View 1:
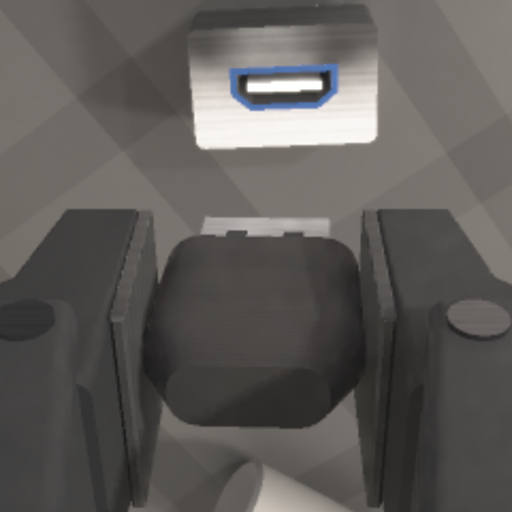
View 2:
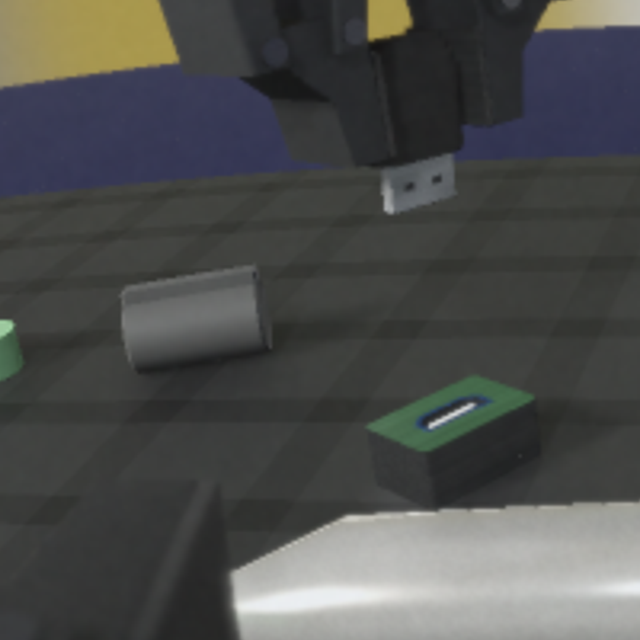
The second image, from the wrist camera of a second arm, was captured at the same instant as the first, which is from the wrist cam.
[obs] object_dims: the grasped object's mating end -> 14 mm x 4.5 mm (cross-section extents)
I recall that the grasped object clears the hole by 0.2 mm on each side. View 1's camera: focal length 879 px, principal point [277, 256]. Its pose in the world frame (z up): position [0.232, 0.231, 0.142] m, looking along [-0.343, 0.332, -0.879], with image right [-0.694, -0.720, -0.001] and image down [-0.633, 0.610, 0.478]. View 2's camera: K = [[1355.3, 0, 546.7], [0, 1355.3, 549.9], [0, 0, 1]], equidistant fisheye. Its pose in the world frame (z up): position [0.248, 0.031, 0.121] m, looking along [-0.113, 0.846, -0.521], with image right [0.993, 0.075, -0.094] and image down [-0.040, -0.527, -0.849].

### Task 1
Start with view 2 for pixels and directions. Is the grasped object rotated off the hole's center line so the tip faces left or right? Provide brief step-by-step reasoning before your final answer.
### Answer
Tip at [417, 203]
30 mm back along its center line: [404, 41]
If it were straight, that would be at [396, 42]
The difference has a component of 8.2 px right
At about 5.76 px/mm, that's 8.2 / 5.76 = 1.4 mm
Its tail end leans asin(1.4 / 30) = 3° that way, so its tip points left
Answer: left
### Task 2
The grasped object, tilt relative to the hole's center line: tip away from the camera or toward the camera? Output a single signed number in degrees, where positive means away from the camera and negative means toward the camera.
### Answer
0
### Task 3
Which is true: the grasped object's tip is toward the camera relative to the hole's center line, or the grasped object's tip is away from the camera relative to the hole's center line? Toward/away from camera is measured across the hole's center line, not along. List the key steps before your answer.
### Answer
View 2: tip at [417, 203], hole at [450, 411]
View 1: tip at [267, 235], hole at [284, 88]
Let g be the gap along the axis, d the offset away from view 2's camera, and s the offset to the right in view 2
s ≈ -0.8 mm
In view 2 it looks 38.4 mm out along the axis: 0.91 g + 0.42 d = 38.4
In view 1 it looks 16.4 mm out along the axis: 0.3 g + 0.77 d - 0.56 s = 16.4
Solving: g = 39.8 mm, d = 5.2 mm
Answer: away
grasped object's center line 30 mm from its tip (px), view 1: [248, 390]
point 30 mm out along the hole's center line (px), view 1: [285, 164]
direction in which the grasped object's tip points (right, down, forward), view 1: [0.04, -0.46, 0.89]
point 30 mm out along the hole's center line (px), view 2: [430, 263]
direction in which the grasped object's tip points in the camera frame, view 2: [0.05, 0.86, 0.51]
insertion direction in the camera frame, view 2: [0.09, 0.85, 0.52]
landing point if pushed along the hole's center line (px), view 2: [445, 401]
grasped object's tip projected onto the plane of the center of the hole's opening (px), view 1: [270, 116]
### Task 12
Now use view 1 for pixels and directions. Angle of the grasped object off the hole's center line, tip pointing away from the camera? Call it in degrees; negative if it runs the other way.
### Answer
1
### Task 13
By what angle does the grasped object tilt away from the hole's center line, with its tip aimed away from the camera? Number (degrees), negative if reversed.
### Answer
1
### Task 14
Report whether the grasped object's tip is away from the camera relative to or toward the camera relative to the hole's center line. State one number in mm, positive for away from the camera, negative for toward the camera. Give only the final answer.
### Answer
4.5
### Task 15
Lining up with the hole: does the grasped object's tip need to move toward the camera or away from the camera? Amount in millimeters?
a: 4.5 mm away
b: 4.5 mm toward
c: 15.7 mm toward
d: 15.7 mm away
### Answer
b
